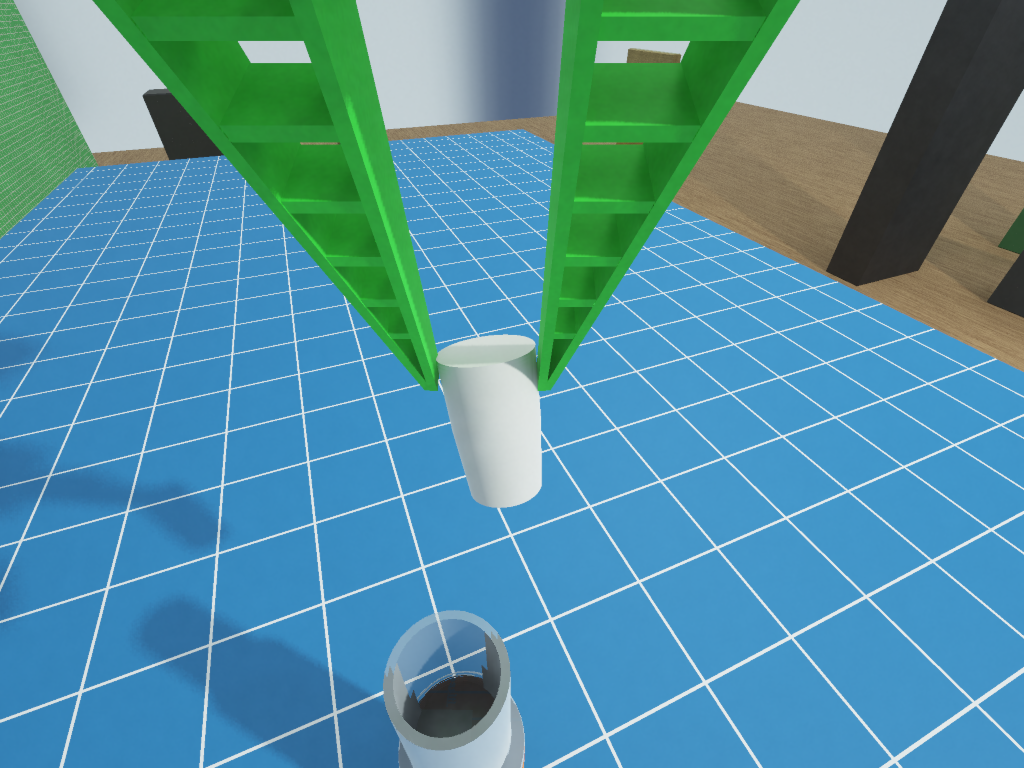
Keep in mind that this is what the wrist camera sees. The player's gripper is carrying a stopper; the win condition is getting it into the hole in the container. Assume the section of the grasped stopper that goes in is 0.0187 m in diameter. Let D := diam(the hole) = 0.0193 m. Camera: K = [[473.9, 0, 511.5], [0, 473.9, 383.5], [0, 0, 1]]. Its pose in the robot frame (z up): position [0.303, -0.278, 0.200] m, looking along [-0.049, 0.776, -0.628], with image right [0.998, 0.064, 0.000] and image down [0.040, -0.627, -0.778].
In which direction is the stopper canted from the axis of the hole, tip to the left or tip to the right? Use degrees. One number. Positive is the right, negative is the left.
5

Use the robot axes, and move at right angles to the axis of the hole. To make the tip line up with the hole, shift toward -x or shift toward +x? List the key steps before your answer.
Move to the right ≈ -14.6 mm, along [0.98, 0.19, 0.00]
Move further from the camera ≈ -32.4 mm, along [-0.19, 0.98, 0.00]
x: -14.6 × 0.98 + -32.4 × -0.19 = -8.2 mm
Answer: -x

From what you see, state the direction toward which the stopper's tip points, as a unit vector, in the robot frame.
[0.14, -0.29, -0.95]

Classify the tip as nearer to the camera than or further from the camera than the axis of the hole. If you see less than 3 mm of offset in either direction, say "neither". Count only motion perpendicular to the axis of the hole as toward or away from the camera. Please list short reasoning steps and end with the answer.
Tip at (506,485), hole at (447,673)
Gap along the axis ≈ 10.6 mm
Pushed straight in, it lands at (506,514)
Its miss has a component of 147.9 px further from the camera
Scale that way ≈ 4.57 px/mm
Offset = 147.9 / 4.57 = 32.4 mm
Answer: Further

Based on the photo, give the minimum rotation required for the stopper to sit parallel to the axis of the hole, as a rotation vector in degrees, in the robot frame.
[17, 8, 0]

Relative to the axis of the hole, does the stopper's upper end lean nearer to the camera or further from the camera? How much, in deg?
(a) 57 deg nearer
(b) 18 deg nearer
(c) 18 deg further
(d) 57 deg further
c

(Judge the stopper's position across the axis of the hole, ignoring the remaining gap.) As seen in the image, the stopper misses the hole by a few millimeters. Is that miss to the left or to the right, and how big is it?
To the right, 14.6 mm

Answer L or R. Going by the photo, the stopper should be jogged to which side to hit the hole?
L

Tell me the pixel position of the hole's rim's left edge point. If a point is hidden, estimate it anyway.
(393,680)

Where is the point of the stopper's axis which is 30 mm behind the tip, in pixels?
(486,358)

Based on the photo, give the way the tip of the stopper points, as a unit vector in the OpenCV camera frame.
[0.12, 0.92, 0.37]
